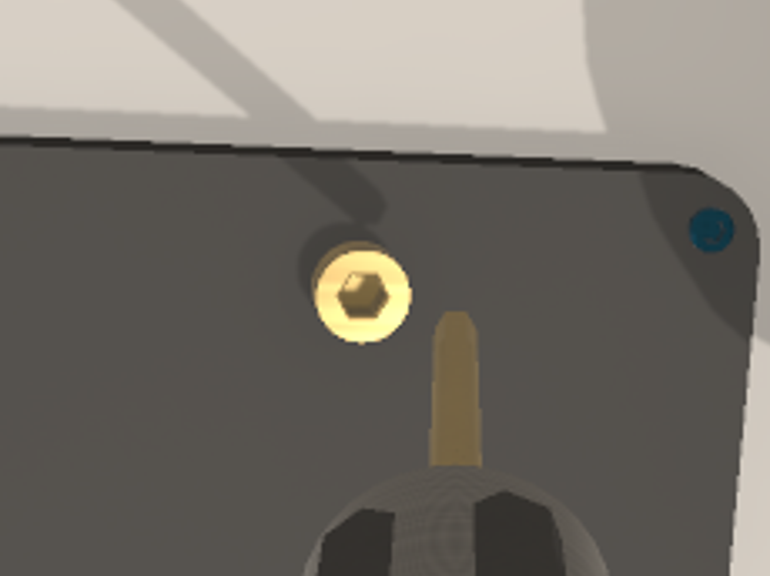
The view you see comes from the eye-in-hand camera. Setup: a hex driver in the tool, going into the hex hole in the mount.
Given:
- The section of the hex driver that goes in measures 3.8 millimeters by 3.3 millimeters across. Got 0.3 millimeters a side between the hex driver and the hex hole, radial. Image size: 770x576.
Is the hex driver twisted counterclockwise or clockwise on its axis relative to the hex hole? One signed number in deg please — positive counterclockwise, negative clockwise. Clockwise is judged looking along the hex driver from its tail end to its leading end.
4
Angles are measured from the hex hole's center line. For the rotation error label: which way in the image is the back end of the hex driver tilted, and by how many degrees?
Left, 9°
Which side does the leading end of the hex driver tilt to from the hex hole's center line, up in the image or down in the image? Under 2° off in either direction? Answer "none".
none
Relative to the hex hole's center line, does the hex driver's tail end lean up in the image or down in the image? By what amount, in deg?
Down, 1°
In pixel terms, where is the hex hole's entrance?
(363, 296)
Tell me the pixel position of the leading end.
(455, 329)
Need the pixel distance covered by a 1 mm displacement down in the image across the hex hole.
10.2
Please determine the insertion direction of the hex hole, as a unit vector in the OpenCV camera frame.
[-0.16, -0.23, 0.96]
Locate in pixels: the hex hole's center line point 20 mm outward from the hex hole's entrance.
(390, 344)
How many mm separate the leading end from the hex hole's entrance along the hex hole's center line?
Unclear from nearly end-on: probably 0 to 22 mm. A side view would help.
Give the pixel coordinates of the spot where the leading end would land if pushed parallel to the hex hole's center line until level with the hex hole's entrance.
(432, 297)
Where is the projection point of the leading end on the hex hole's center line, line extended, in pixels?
(381, 329)
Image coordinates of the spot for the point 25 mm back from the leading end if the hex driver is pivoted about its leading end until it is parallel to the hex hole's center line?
(504, 398)
